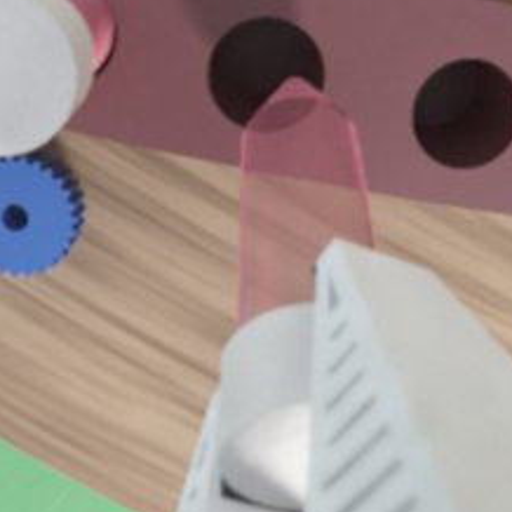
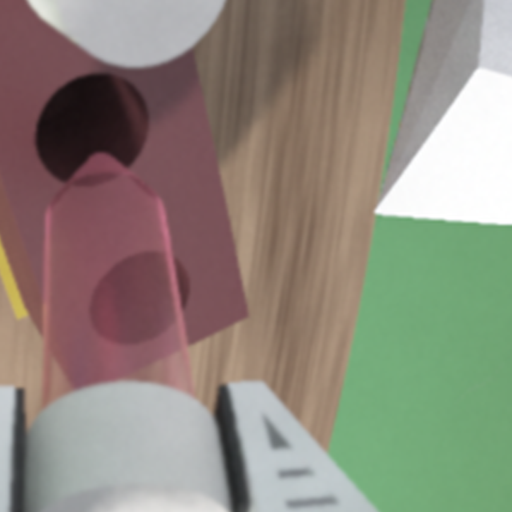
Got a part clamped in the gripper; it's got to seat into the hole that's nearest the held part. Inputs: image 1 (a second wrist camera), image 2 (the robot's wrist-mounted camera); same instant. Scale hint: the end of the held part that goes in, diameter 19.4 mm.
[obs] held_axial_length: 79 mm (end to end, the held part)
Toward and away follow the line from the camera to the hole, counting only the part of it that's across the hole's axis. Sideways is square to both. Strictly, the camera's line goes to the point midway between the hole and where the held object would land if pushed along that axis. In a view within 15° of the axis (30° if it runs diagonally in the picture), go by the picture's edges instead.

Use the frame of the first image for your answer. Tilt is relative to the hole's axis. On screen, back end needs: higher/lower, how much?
Higher, 21°
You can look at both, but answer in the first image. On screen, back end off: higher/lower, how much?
Lower, 21°
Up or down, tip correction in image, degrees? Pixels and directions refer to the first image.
Down 21°
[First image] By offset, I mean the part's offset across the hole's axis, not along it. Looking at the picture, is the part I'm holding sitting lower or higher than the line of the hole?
lower
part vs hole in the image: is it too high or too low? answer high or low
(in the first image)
low
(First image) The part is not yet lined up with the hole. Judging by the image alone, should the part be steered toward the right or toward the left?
Toward the left
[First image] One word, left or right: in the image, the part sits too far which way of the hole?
right
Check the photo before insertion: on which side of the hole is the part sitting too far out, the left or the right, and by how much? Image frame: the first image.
The right, 5.3 mm
